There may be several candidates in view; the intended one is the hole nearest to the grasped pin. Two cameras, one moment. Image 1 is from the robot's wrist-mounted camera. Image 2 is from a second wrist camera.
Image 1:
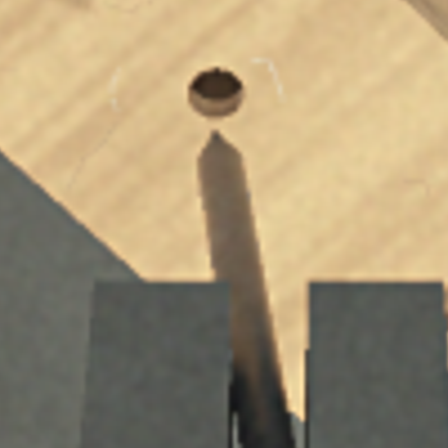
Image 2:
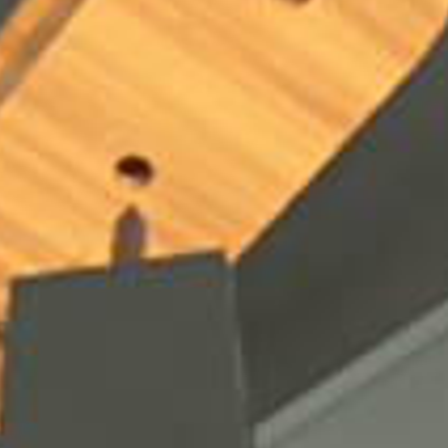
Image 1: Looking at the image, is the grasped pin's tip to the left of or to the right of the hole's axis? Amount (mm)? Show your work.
Tip at [214, 133], hole at [215, 93]
Gap along the axis ≈ 5.7 mm
Pushed straight in, it lands at [216, 92]
Its miss has a component of 0.1 px right
Scale that way ≈ 15.33 px/mm
Offset = 0.1 / 15.33 = 0.0 mm
Answer: 0.0 mm

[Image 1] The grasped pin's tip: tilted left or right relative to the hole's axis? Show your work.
Tip at [214, 133]
30 mm back along its center line: [254, 370]
If it were straight, that would be at [207, 385]
The difference has a component of 46.9 px right
At about 17.81 px/mm, that's 46.9 / 17.81 = 2.6 mm
Its tail end leans asin(2.6 / 30) = 5° that way, so its tip points left
Answer: left

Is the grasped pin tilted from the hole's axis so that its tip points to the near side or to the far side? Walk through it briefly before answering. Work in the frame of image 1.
If it were straight, the grasped pin would be seen about 28° from end-on
It's seen about 27° from end-on
Its tail end leans 28 - 27 = 1° to the near side, so its tip points to the far side
Answer: far side
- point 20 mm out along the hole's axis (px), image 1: [211, 246]
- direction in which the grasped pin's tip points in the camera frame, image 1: [-0.09, -0.35, 0.93]
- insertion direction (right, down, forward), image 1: [0.00, -0.38, 0.92]
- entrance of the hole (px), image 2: [133, 173]
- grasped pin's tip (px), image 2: [132, 205]
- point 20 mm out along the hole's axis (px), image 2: [134, 295]
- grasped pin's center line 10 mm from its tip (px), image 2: [127, 258]
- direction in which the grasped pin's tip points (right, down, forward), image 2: [0.05, -0.48, 0.88]
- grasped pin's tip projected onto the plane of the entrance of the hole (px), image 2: [132, 173]
